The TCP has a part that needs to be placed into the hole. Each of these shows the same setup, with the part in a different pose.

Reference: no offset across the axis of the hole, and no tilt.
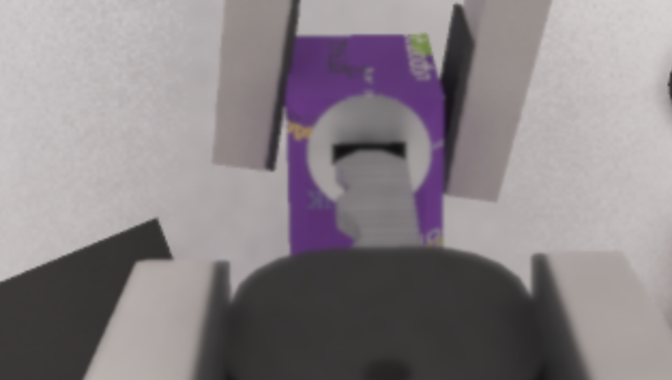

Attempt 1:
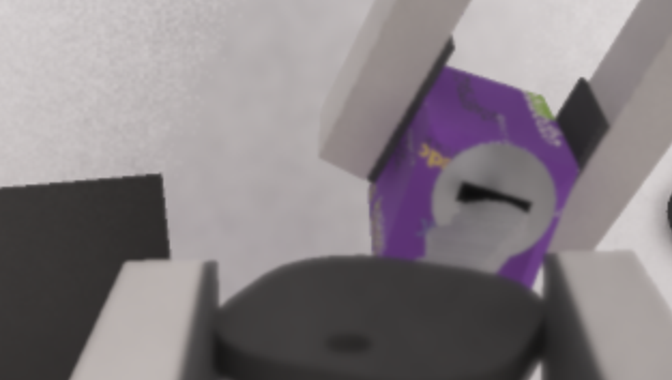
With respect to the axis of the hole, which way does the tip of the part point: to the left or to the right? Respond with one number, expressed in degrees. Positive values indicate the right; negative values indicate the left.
19
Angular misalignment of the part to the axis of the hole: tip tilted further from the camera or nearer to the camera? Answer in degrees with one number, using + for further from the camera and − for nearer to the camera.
16
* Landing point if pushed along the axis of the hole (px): (494, 201)
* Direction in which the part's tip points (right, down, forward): [0.37, -0.03, 0.93]

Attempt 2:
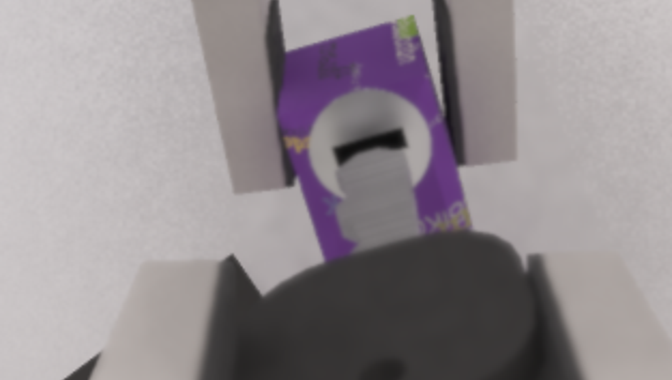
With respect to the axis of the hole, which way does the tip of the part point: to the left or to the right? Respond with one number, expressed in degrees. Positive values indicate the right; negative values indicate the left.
0
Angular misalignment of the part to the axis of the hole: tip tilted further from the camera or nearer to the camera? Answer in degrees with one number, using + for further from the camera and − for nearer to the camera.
0
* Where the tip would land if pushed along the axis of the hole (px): (369, 147)
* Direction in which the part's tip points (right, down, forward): [-0.02, -0.20, 0.98]
